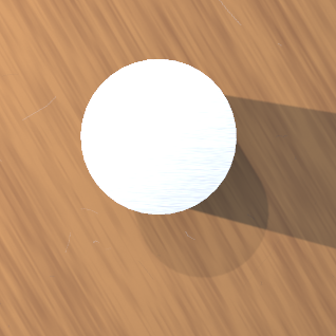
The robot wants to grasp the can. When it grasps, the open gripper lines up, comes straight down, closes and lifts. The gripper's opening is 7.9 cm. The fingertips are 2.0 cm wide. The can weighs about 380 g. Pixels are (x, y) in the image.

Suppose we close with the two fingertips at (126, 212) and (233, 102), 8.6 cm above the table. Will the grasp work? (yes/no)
yes
